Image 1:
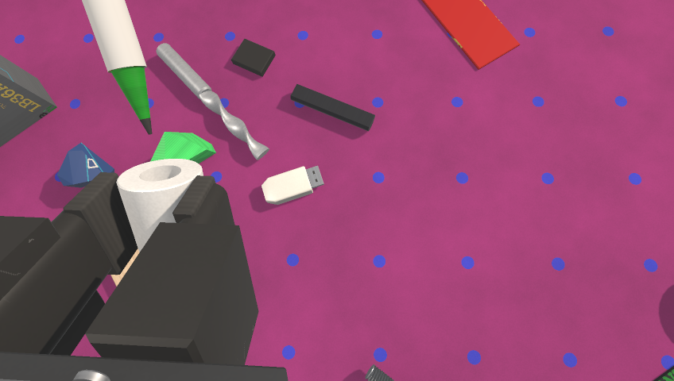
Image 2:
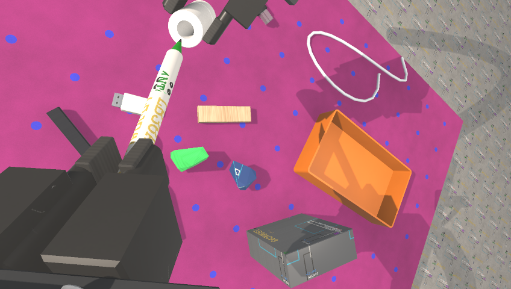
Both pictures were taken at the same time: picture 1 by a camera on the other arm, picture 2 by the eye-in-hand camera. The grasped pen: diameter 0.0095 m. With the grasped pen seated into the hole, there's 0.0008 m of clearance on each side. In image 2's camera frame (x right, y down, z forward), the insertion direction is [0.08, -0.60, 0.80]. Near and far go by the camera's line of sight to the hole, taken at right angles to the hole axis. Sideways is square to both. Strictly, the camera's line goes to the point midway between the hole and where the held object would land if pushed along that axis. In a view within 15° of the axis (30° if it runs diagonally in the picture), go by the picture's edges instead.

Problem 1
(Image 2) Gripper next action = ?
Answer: Swing the grasped pen's tail end 2.5° left and 15.9° up in the image, pivoting on its leading end. Move the grasped pen 3 mm up in the image. Then guide it straight in.
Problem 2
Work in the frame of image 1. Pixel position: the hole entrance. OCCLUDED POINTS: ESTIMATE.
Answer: (160,172)
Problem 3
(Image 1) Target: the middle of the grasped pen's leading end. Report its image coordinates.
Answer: (150,134)
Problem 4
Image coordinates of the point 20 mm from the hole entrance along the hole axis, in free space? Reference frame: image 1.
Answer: (142,103)
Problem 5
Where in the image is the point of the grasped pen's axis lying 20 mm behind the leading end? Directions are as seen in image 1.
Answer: (124,60)
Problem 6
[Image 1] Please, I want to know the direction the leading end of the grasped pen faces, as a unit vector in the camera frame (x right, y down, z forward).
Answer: [0.19, 0.94, 0.28]
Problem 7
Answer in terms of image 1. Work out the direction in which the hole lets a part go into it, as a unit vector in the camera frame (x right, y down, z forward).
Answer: [0.00, 0.88, 0.48]
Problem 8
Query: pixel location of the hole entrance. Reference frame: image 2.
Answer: (185,29)
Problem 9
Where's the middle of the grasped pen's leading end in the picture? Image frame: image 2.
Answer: (180,39)
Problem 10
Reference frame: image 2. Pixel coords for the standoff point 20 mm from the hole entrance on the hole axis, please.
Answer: (175,38)
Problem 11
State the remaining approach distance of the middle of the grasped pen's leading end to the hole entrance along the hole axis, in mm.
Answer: 11 mm
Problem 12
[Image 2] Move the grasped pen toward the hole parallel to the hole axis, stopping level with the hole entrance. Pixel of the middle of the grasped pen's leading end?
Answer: (185,35)
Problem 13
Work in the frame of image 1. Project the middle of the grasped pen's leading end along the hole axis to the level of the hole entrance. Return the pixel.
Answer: (159,168)
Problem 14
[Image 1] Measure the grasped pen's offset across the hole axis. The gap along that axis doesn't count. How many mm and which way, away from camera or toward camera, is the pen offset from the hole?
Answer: 3 mm away from the camera.
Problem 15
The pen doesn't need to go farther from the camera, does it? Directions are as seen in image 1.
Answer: No, it doesn't.
